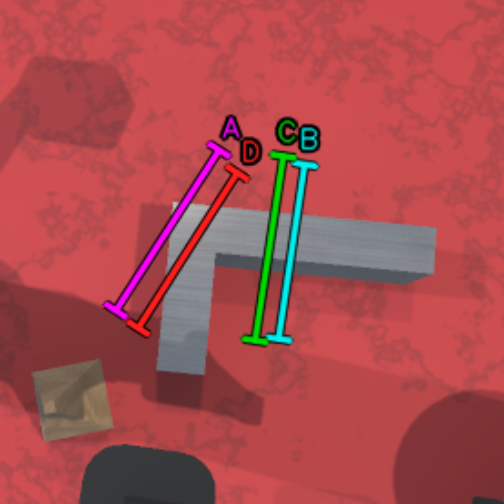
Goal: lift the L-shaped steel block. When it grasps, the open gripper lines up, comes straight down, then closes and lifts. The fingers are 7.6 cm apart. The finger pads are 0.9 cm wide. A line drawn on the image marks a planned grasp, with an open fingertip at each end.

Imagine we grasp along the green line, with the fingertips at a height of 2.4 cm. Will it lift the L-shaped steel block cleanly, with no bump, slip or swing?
Yes
